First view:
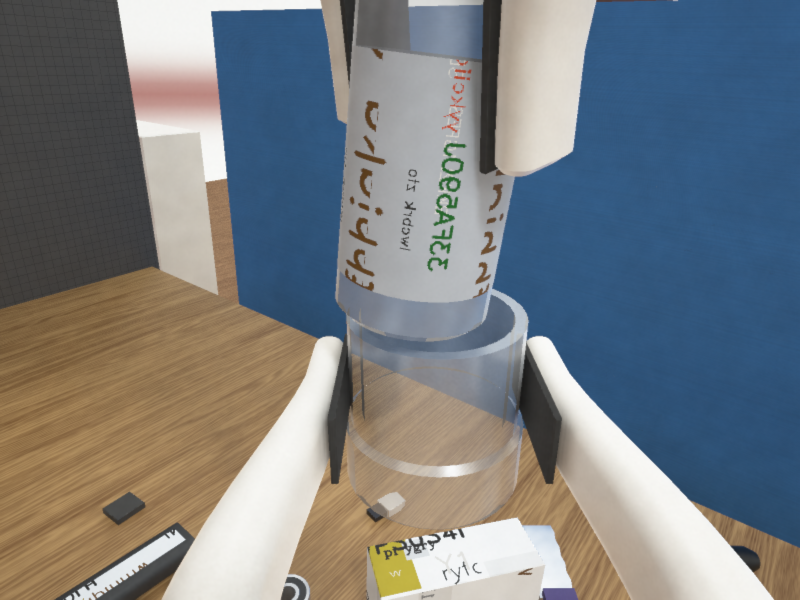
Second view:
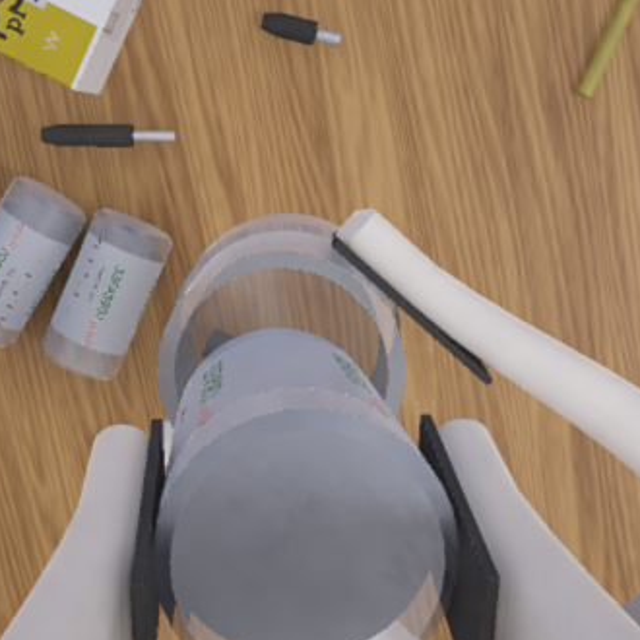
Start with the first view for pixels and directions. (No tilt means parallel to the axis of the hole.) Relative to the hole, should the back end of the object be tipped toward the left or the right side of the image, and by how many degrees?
Toward the left side, 6 degrees

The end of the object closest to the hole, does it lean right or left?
It leans left.

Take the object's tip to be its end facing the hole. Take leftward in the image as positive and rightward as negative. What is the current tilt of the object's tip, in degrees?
6°

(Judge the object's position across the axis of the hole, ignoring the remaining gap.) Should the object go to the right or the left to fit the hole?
It should go to the right.

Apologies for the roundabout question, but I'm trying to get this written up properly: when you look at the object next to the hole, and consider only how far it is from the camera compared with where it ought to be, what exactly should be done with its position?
Move it farther from the camera

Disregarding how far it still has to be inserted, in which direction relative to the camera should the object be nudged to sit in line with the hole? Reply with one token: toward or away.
away

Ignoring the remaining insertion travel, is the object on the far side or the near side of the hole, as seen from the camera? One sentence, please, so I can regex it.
It is on the near side.
